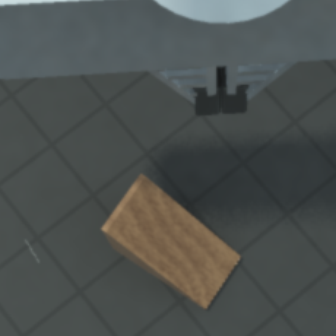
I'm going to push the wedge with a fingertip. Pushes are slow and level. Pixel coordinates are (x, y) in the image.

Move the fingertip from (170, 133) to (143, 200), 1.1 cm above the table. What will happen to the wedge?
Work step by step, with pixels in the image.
In the image, it goes mostly down.
The center of mass is at (161, 238).
The push's line passes left of the center of mass.
Pushing down, left of the center of mass, turns it counterclockwise.
Answer: It slides, and turns counterclockwise by about 20° (seen from above).
